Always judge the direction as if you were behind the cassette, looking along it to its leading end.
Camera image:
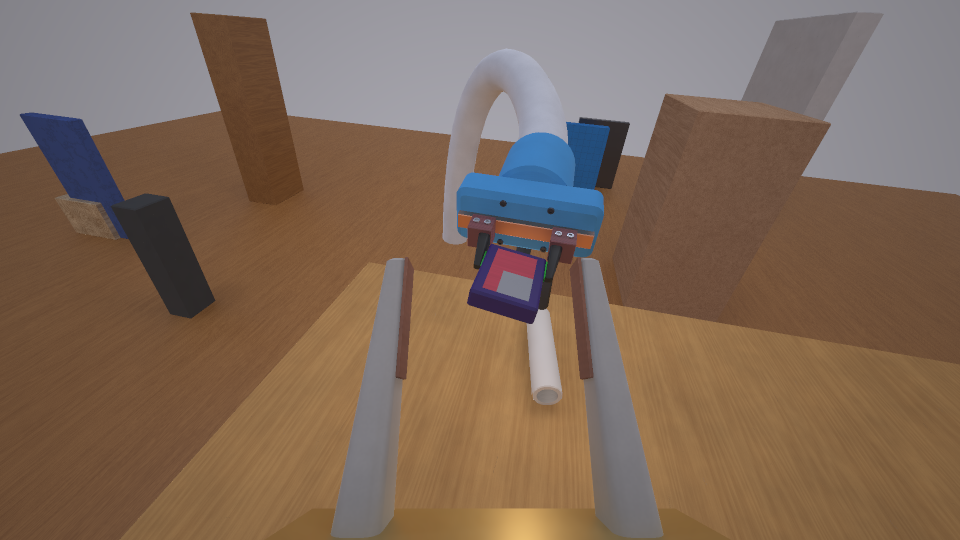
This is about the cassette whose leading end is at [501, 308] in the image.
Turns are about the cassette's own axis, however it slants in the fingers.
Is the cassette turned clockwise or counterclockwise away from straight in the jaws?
Counterclockwise
